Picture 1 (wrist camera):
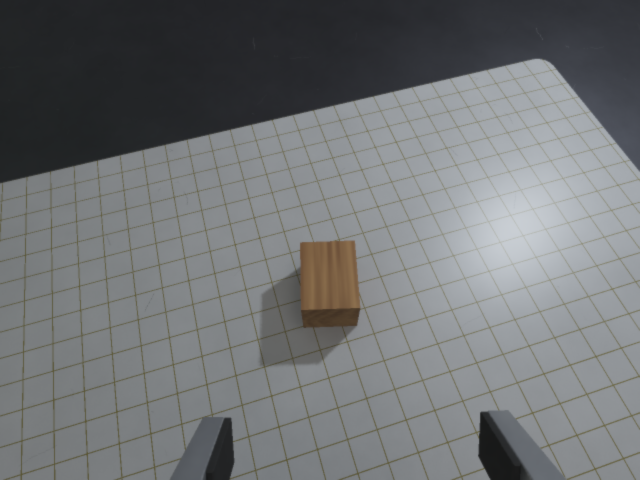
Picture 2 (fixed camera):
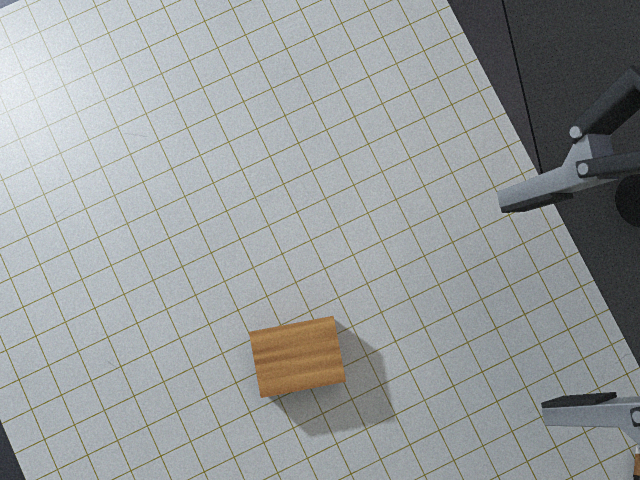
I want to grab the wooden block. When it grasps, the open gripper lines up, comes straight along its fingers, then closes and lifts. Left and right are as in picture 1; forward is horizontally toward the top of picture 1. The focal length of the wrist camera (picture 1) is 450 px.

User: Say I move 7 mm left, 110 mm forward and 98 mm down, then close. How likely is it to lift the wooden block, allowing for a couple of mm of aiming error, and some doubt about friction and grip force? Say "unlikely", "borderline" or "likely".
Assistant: borderline
